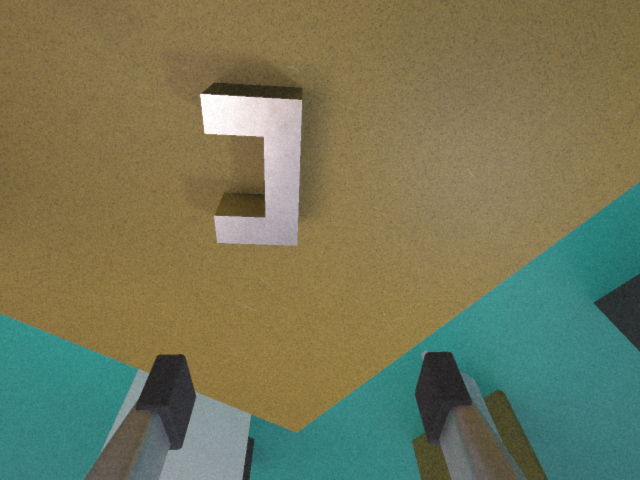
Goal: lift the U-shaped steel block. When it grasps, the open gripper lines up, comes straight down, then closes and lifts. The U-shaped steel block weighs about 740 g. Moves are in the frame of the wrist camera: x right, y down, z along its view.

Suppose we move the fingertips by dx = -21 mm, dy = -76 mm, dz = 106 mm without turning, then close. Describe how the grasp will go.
It's held firmly, and lifts cleanly.
